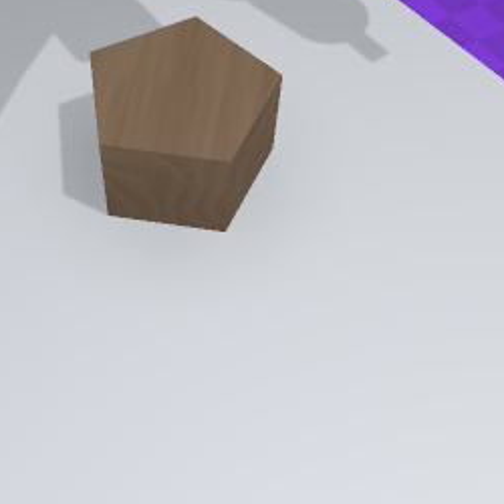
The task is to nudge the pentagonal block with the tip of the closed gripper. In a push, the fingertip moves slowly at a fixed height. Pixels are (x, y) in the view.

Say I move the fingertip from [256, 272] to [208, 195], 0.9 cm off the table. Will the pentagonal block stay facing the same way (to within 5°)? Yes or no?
Yes
